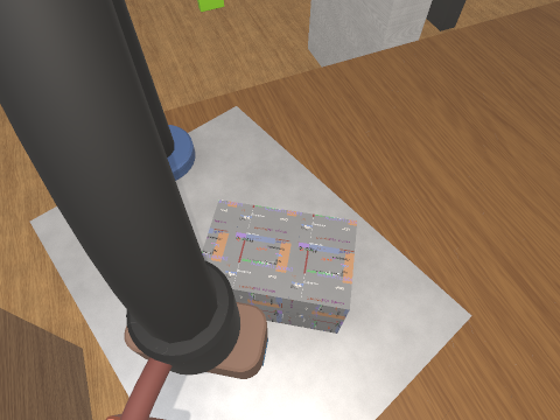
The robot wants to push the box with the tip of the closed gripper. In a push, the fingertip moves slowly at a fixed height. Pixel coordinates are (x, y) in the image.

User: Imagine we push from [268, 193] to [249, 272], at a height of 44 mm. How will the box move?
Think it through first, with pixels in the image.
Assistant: In the image, it goes mostly down.
The center of mass is at [278, 267].
The push's line passes left of the center of mass.
Pushing down, left of the center of mass, turns it counterclockwise.
Answer: It slides, and turns counterclockwise by about 35° (seen from above).
